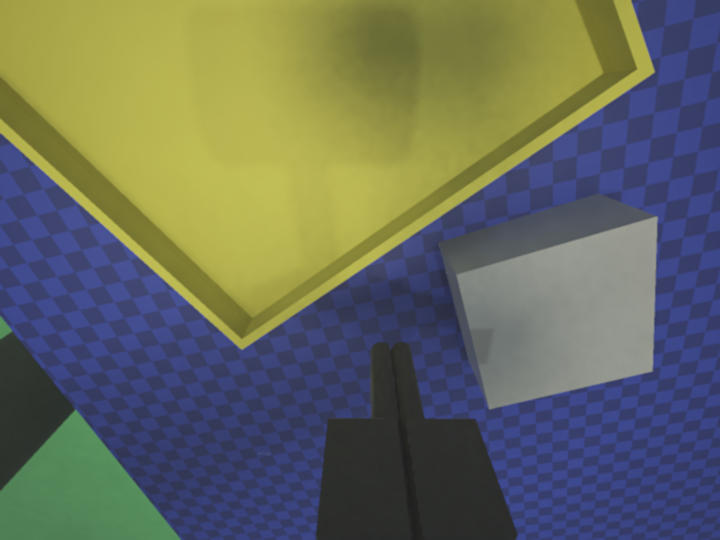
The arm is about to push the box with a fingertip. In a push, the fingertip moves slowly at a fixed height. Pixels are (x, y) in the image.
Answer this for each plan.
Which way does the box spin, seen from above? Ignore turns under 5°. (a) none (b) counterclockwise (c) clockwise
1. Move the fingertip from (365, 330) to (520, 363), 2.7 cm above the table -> b
